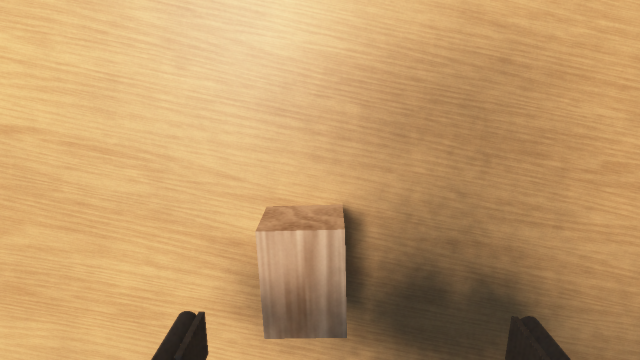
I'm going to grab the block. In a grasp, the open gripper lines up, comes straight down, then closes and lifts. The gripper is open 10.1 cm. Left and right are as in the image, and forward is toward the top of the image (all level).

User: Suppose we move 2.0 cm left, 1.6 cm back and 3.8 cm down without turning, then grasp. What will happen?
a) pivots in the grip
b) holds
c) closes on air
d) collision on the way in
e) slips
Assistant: b

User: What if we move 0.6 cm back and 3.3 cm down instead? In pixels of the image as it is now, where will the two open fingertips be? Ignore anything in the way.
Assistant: (231, 294) and (471, 297)
